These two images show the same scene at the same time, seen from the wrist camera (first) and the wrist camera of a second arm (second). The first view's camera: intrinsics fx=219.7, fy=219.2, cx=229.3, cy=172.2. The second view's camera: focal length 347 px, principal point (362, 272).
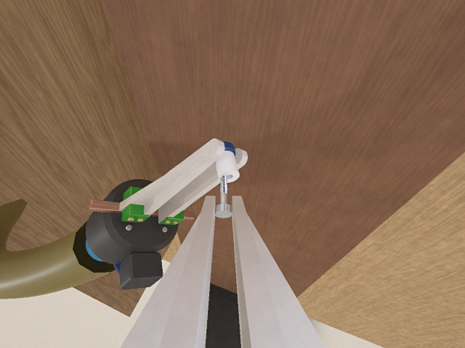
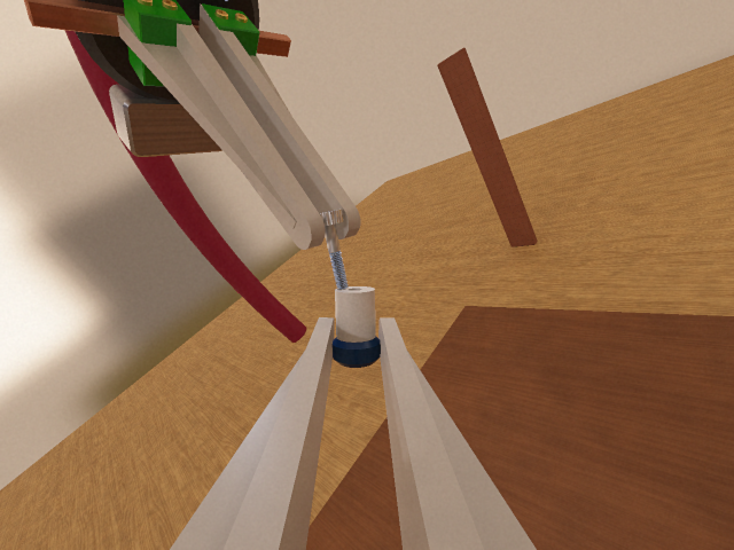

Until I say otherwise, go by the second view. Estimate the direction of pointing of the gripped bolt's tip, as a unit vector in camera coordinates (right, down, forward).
[0.20, 0.96, 0.20]

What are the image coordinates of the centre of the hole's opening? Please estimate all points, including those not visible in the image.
(354, 289)

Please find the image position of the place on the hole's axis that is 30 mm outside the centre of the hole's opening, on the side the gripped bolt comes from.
(352, 195)

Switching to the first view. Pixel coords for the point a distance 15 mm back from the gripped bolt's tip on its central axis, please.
(223, 198)

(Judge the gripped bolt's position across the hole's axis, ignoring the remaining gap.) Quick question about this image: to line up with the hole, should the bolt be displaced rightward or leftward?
It should be displaced rightward.

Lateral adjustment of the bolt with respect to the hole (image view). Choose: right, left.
Right

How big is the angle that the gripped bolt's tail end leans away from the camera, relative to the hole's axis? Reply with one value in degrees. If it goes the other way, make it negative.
-4

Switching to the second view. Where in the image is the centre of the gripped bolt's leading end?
(342, 288)

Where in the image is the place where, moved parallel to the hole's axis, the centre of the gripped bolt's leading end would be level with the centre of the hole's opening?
(342, 290)

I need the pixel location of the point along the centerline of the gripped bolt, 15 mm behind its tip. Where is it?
(332, 243)

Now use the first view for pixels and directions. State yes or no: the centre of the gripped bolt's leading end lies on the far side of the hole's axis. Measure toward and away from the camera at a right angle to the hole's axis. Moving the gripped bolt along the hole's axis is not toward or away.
No

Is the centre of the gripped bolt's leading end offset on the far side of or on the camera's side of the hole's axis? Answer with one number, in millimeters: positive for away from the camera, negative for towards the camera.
-2.3

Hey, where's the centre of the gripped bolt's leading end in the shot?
(223, 176)

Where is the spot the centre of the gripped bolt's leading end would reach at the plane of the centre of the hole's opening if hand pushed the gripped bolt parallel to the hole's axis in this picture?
(223, 176)

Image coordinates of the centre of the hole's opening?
(229, 176)

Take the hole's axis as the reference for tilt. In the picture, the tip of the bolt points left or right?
right

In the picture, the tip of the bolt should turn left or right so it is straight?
left

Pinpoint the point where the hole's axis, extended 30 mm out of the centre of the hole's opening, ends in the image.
(240, 222)

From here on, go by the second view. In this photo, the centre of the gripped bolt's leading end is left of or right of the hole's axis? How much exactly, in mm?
3.9 mm left

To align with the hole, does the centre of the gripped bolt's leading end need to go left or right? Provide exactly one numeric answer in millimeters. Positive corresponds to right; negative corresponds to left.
3.9
